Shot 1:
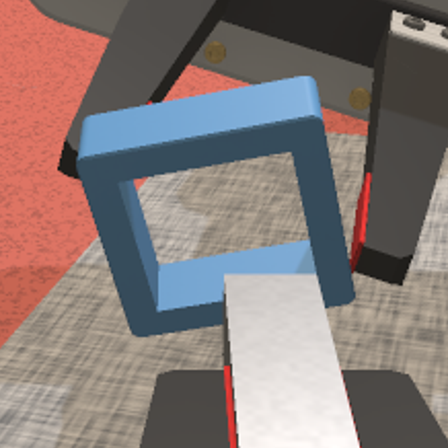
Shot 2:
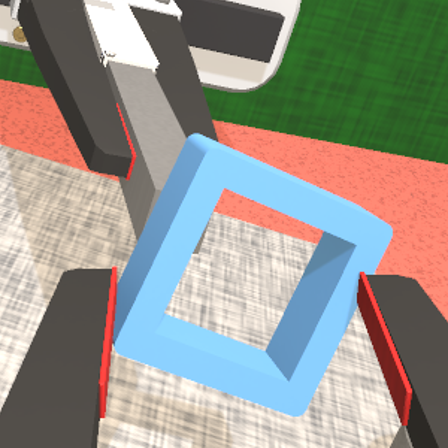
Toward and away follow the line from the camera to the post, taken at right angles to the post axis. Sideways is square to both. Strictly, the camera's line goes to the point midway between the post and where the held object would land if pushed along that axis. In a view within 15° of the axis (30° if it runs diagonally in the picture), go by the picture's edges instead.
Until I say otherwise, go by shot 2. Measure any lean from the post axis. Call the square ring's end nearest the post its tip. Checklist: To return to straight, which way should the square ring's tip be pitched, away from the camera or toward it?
The tip should be pitched 11° toward the camera.

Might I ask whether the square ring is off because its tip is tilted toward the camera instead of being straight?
No

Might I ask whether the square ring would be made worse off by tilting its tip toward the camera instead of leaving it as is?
No

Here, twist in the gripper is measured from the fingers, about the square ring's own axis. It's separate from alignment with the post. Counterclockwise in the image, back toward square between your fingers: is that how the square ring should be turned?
Yes

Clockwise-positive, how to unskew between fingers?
-25°

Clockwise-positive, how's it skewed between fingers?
+25°

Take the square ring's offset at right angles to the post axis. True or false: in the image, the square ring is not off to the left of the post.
True

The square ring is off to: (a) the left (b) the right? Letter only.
b

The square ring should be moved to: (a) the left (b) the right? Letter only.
a

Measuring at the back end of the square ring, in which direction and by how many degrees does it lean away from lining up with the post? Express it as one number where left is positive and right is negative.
-7°

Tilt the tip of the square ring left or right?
Right

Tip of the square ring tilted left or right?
Left

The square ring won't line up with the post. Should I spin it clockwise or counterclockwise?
Spin it 13° counterclockwise.
